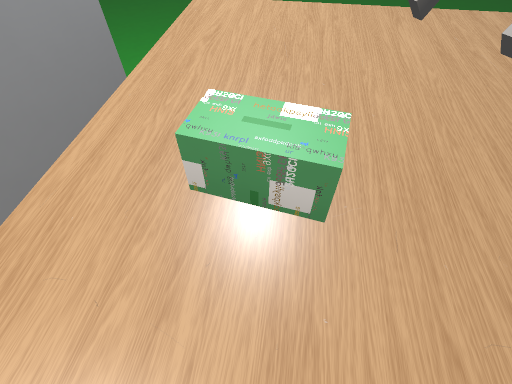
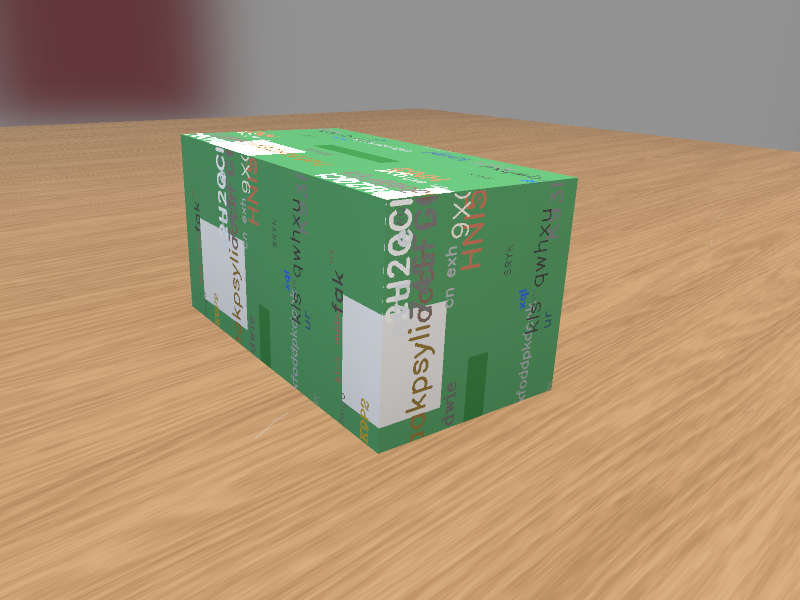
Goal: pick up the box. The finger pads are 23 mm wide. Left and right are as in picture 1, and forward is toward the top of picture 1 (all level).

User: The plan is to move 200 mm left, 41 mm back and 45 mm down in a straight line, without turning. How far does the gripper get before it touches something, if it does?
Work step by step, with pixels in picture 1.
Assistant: Path of the gripper's tip: (456, 26) to (187, 111)
Height above the table: 146 mm to 101 mm
Nothing is in the way.
Answer: All the way
